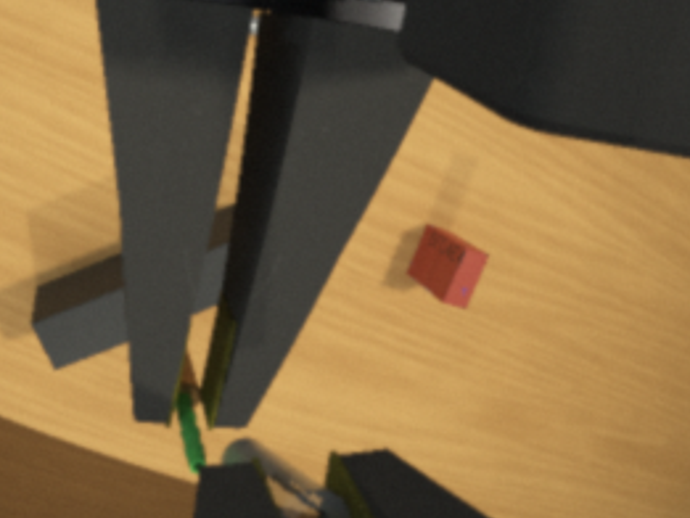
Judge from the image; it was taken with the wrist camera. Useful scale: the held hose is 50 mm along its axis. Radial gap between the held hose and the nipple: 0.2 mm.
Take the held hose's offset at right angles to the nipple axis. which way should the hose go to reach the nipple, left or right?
left
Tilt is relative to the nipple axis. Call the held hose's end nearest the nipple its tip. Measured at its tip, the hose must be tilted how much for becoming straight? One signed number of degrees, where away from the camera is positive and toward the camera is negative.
-26°
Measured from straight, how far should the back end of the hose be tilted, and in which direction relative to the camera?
26°, away from the camera
